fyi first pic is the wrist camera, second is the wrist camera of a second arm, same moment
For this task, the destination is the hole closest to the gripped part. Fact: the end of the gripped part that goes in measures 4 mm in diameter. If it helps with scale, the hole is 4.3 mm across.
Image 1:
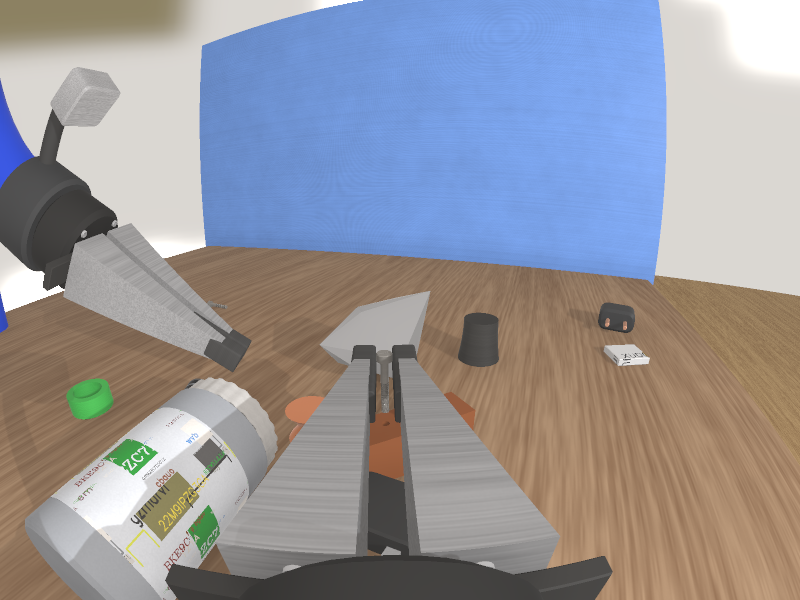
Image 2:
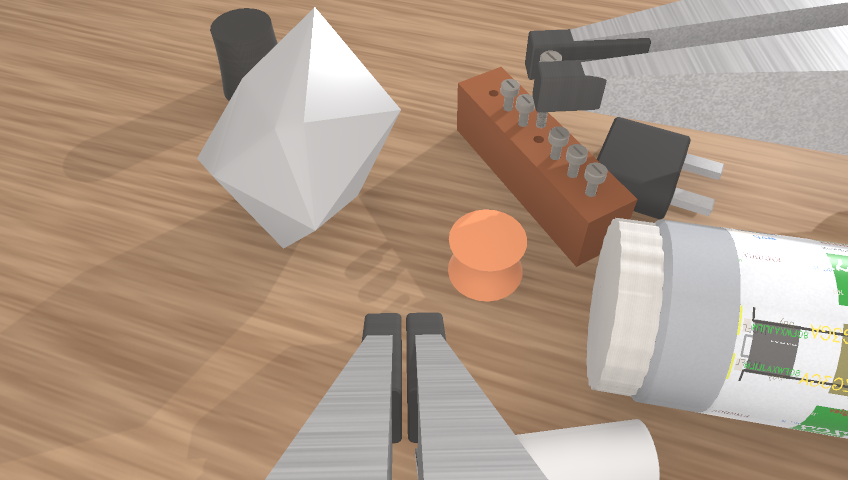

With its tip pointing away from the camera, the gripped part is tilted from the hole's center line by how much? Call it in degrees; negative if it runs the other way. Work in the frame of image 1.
0
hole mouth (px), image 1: (385, 423)
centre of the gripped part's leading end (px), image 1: (385, 411)
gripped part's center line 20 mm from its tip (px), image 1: (384, 376)
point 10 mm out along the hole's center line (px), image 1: (385, 407)
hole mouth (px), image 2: (538, 139)
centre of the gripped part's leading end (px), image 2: (540, 125)
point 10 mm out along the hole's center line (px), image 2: (541, 120)
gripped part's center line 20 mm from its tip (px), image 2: (547, 84)
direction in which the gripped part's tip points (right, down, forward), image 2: [0.03, 0.61, 0.79]
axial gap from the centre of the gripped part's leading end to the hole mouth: 7.6 mm
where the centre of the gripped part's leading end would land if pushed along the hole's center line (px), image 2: (538, 139)
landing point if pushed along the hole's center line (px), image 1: (385, 423)
